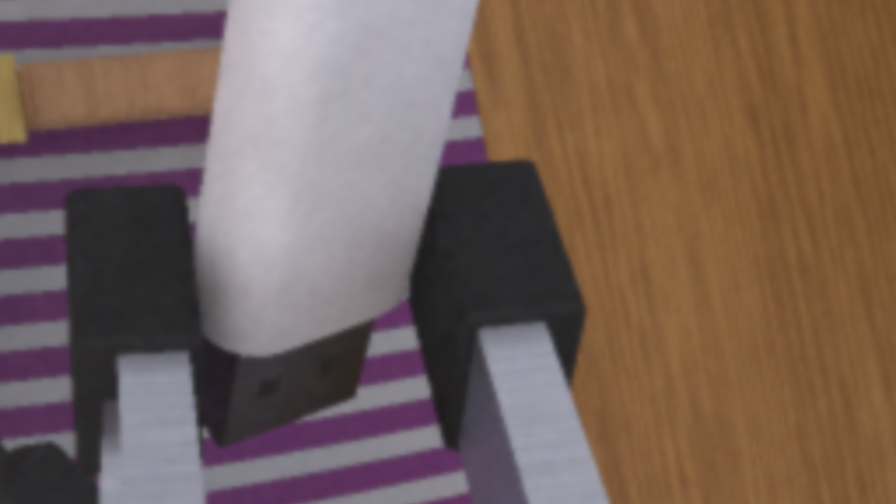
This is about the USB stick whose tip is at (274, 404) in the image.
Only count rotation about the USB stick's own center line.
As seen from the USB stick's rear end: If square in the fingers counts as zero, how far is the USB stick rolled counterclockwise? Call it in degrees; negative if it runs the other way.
+25
